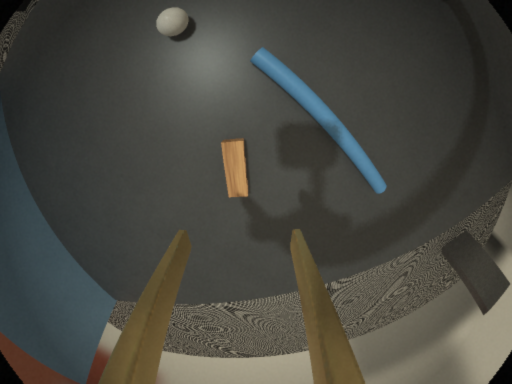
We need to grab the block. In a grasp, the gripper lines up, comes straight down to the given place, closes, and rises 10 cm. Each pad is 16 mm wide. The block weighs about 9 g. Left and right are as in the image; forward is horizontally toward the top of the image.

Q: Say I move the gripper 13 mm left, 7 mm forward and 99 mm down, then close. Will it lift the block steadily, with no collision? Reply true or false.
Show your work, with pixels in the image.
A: Open fingertips: (204, 166) and (262, 164)
Their height above the table: 7 mm
Way in: clear.
The fingers overlap it by 5 mm from their tips.
Width at the pads: 20 mm
Once gripped, the pads press on it head-on.
Weight: about 9 g
Center of mass: (235, 168), 4 mm horizontally from the middle of where it's gripped
The pads can hold that.
Answer: true

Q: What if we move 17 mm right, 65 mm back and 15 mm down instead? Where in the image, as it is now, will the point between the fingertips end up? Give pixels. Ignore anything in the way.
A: (264, 281)

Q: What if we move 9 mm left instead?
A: (223, 239)

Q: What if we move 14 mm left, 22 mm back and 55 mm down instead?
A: (228, 214)

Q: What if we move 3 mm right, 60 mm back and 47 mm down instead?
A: (248, 251)

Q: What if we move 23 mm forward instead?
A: (236, 205)

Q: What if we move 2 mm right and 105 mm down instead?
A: (247, 169)

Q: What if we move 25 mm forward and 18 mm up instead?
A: (233, 224)

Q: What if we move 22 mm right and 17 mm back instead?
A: (275, 258)
